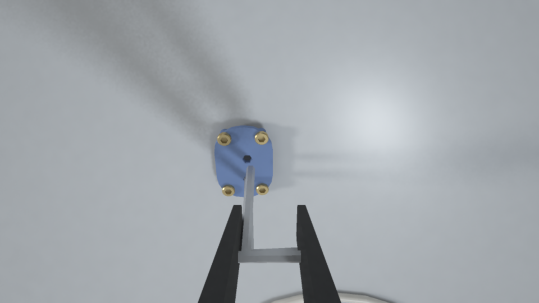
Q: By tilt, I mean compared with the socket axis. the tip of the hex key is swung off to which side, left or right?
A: right
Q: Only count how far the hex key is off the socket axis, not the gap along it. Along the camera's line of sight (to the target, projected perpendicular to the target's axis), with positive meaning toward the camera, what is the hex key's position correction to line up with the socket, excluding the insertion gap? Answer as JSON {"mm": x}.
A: {"mm": 1.5}
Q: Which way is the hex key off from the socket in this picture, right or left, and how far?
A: Right, 1.6 mm
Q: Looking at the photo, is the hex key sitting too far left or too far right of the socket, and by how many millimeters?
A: Too far right, 1.6 mm
